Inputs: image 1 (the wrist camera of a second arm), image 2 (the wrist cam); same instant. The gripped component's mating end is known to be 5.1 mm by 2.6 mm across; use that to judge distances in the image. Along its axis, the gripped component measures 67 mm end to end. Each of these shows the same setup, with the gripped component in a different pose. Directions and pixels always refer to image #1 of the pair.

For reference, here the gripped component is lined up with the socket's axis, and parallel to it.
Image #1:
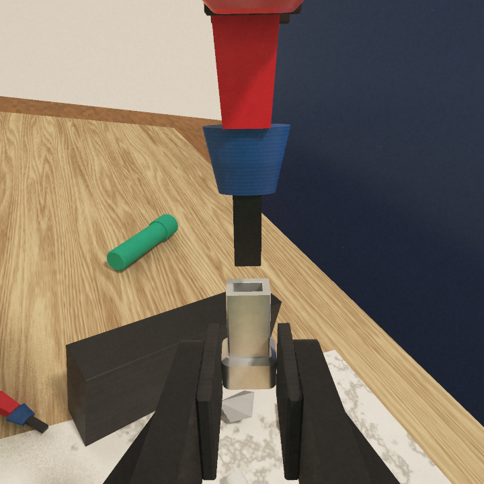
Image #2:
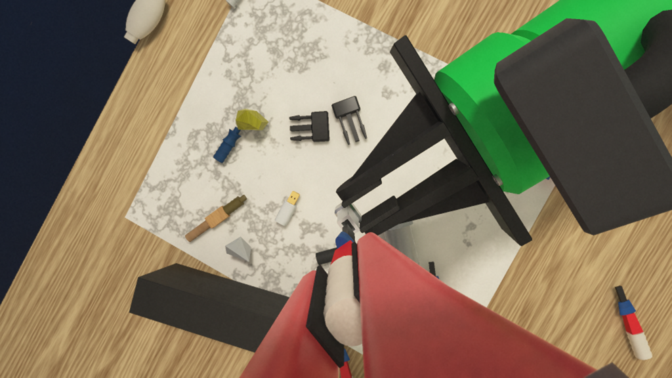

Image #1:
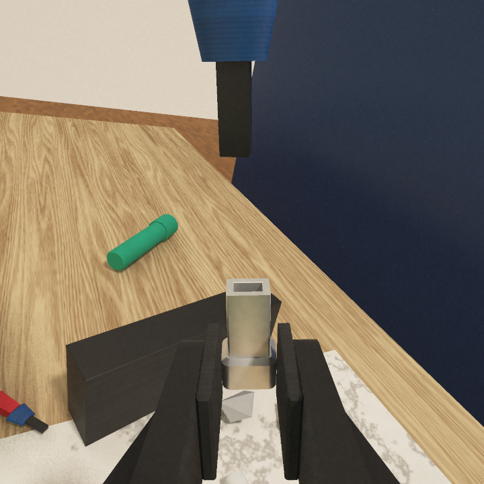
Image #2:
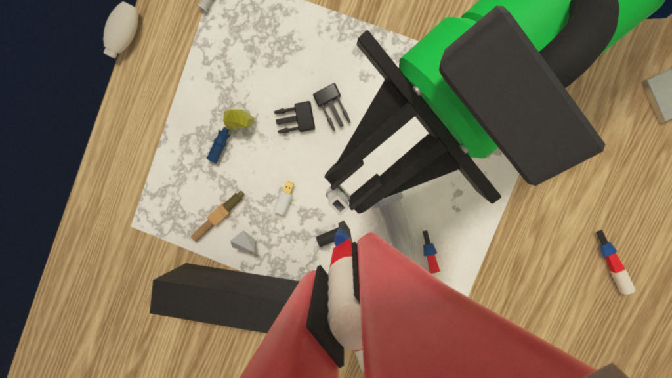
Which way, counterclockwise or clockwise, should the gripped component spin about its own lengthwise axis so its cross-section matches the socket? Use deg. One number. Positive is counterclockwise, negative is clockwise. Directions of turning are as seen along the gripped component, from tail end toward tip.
10

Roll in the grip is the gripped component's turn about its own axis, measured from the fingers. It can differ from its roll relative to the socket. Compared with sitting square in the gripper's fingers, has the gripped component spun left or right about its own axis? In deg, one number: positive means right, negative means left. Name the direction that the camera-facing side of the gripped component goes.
-3

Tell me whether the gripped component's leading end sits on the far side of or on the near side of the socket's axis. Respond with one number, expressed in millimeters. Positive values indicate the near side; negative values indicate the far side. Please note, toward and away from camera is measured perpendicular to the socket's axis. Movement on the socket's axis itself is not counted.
1

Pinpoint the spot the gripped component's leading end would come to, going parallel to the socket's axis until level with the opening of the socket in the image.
x=239, y=288

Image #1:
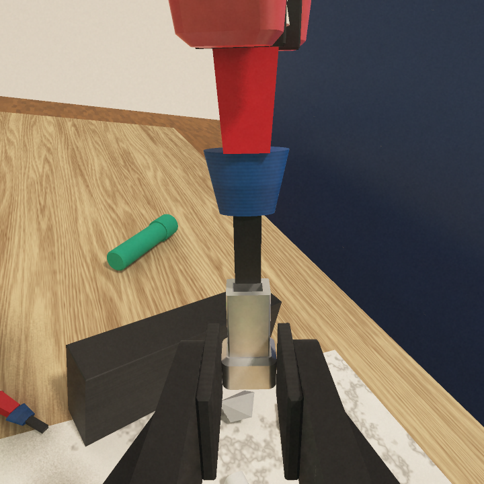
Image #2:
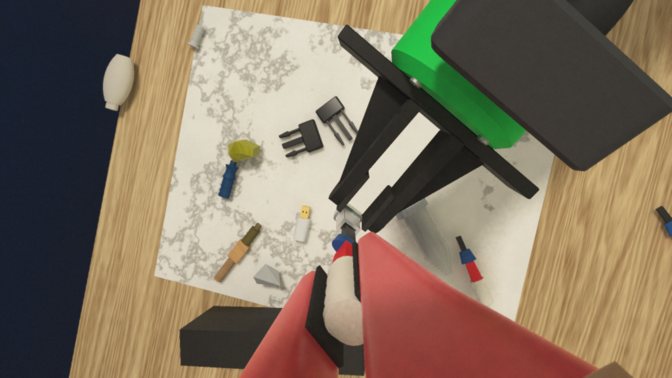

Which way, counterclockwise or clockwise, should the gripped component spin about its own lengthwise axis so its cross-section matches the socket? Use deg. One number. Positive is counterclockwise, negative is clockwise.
0

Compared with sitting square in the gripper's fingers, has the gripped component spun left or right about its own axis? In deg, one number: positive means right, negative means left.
17

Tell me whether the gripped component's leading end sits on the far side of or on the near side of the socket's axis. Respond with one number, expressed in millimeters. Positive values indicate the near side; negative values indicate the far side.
0

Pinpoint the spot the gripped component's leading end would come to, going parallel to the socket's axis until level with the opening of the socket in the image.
x=248, y=286
